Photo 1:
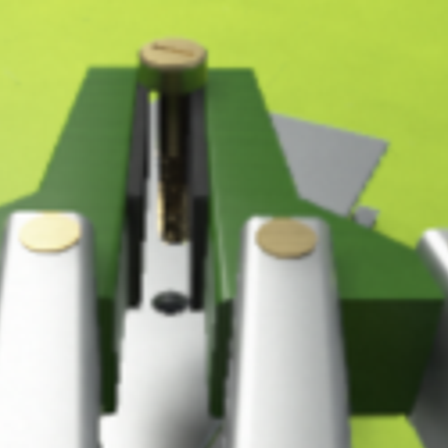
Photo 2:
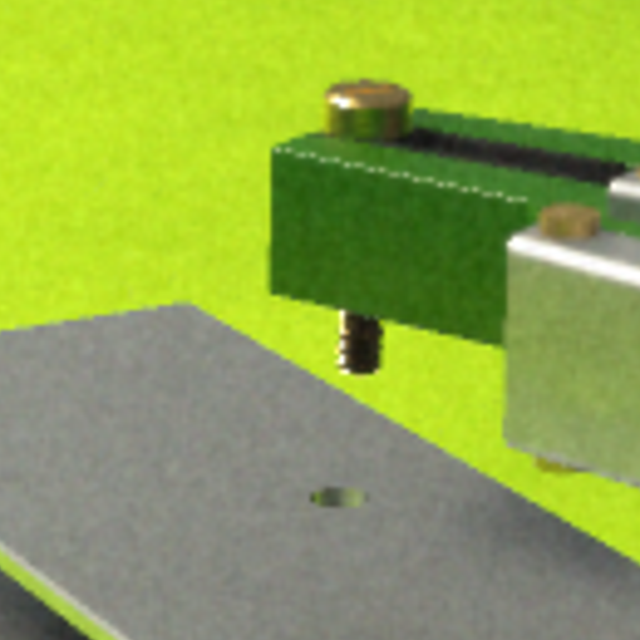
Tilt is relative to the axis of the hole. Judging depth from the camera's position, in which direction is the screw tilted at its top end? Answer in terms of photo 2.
Toward the camera's position

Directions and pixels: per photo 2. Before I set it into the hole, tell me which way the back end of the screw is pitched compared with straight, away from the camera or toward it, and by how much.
Toward the camera by 2°

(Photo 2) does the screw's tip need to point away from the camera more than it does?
no

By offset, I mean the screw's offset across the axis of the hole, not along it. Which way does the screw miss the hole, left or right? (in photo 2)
right

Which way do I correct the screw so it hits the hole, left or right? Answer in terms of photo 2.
left

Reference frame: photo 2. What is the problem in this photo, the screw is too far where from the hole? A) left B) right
B
